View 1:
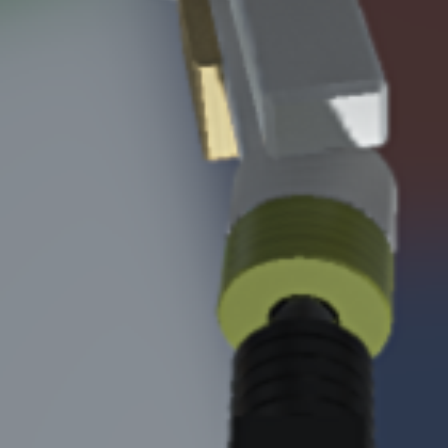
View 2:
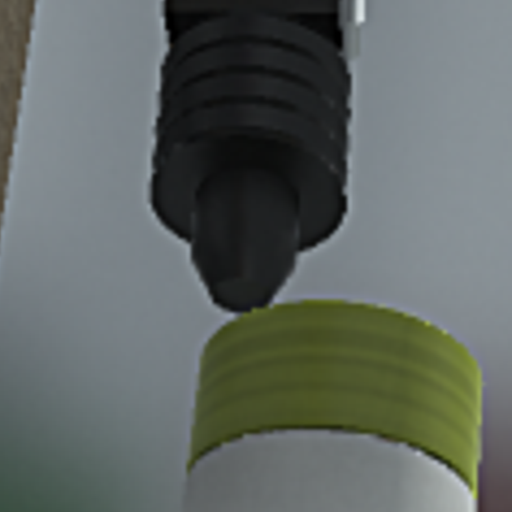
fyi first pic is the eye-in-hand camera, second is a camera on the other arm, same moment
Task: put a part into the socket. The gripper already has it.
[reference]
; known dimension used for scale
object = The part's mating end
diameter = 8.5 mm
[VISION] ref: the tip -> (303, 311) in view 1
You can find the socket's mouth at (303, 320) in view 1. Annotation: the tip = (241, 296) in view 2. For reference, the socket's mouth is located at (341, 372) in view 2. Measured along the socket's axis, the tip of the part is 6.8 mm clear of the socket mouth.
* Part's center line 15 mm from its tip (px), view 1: (302, 404)
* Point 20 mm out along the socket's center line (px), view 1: (292, 444)
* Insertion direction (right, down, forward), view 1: [0.05, -0.82, 0.57]
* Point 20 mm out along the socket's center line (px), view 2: (361, 160)
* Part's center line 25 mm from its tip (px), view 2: (258, 54)
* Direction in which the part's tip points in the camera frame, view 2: [-0.03, 0.89, -0.46]
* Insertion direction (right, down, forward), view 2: [-0.07, 0.91, -0.40]
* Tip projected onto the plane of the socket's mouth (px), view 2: (232, 371)
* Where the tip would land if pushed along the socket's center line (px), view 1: (307, 270)
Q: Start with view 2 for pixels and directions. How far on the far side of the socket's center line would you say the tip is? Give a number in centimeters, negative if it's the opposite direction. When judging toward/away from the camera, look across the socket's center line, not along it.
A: 0.2
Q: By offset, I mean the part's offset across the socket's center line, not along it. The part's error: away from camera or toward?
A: Away from the camera.
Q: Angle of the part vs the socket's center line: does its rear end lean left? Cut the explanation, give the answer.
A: Yes
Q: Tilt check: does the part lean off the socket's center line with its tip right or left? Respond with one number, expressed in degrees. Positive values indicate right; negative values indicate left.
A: 2
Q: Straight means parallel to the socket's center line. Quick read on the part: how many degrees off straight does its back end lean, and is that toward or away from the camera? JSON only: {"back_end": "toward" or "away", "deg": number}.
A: {"back_end": "away", "deg": 3}
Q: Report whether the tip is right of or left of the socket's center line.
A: Left
